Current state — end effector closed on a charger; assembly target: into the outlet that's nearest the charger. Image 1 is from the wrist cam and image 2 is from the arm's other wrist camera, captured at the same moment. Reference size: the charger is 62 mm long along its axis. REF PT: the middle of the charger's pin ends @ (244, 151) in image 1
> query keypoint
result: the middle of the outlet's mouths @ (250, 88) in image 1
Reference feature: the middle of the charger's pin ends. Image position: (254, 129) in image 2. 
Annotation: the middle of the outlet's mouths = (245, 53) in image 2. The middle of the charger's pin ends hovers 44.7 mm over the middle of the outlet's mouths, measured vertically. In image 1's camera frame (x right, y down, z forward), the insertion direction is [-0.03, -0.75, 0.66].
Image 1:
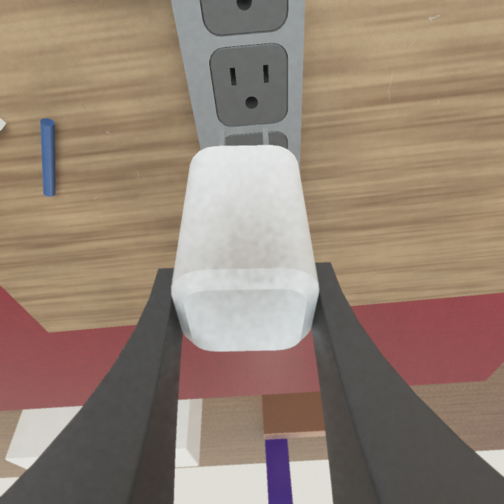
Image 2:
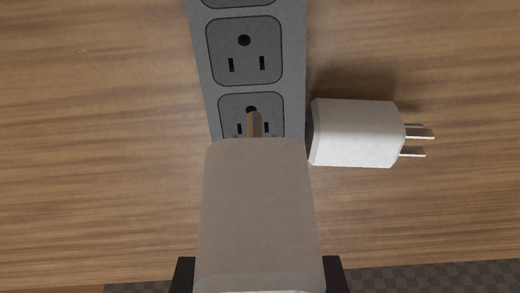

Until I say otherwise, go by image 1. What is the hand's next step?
Twist the charger 3° counterclockwise, as seen from its rear end. Move the charger 3.3 mm right and 0.8 mm farther from the camera. Then slide it straight in.
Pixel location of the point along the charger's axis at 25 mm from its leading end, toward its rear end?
(244, 204)
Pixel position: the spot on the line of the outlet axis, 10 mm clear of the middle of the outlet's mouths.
(251, 100)
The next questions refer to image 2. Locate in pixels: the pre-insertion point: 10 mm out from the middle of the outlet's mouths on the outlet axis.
(245, 67)
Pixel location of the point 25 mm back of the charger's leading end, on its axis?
(256, 188)
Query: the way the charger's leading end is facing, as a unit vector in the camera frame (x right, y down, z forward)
[-0.03, -0.70, 0.71]
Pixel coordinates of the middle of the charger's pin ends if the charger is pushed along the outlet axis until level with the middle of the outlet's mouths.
(253, 54)
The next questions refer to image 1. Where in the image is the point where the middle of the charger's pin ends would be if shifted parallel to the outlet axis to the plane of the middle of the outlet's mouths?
(242, 87)
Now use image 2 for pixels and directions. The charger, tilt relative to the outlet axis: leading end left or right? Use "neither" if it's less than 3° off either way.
neither
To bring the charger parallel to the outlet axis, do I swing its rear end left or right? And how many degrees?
1° left
